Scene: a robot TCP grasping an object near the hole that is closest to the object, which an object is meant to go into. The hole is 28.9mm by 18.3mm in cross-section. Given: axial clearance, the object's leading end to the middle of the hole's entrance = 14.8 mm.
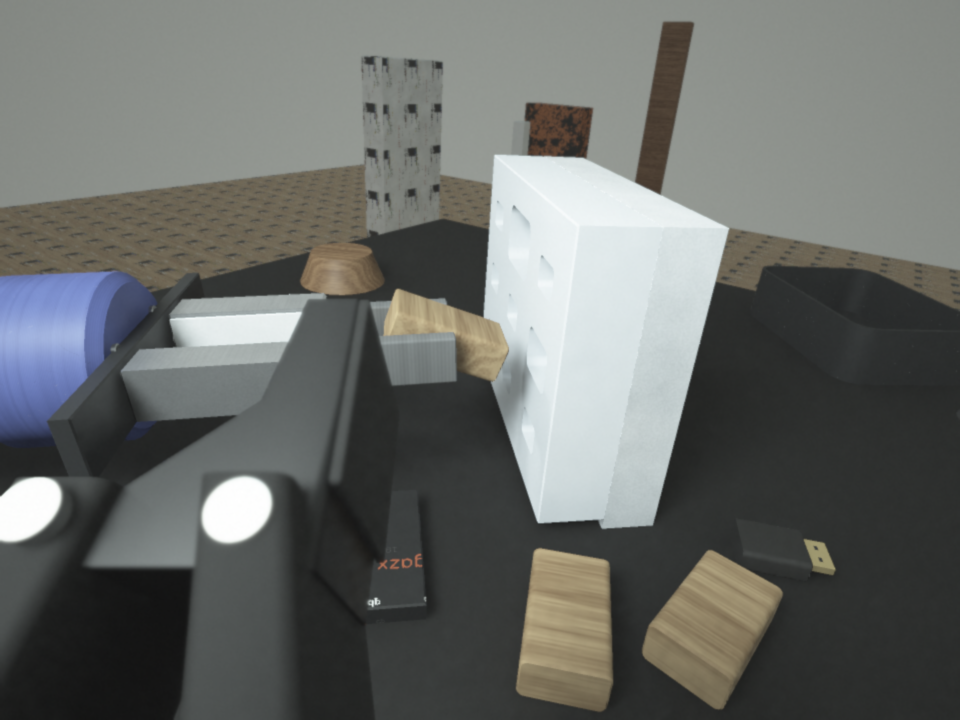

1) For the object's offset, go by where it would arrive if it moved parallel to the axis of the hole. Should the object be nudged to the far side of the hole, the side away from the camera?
No
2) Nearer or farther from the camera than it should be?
farther
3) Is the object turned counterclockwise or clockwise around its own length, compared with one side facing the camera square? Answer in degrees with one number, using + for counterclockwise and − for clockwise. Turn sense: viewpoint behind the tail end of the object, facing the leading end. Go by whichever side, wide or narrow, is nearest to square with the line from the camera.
-22
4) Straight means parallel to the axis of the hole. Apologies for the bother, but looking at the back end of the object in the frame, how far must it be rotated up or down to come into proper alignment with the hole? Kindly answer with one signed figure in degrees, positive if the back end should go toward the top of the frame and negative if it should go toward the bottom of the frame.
-18°
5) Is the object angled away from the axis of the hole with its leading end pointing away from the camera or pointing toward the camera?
away
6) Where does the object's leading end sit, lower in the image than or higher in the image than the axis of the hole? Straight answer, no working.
higher
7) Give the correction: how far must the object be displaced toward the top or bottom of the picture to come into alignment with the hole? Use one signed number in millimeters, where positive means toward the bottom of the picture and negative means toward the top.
+3 mm
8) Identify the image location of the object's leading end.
(497, 351)
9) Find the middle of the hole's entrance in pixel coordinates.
(536, 359)
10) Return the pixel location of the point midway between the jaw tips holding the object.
(450, 337)
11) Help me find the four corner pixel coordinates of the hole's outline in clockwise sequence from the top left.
(530, 323), (547, 354), (542, 397), (526, 363)
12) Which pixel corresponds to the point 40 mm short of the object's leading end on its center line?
(401, 321)
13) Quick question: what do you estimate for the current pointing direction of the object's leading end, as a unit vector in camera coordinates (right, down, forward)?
[0.92, 0.29, 0.28]
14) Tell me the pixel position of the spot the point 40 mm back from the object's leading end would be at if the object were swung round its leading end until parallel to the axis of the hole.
(396, 353)
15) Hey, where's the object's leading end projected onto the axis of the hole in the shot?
(499, 359)
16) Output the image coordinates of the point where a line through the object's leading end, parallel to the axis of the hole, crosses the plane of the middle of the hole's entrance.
(532, 351)
